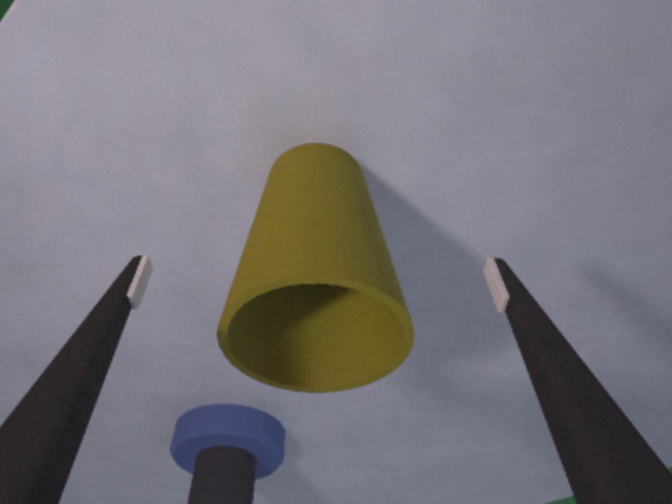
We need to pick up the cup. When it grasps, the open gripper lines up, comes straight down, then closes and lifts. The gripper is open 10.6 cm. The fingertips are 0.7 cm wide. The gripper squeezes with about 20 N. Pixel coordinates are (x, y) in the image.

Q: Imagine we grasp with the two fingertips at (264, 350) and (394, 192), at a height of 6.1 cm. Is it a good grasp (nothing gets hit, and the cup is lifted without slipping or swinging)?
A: Yes.
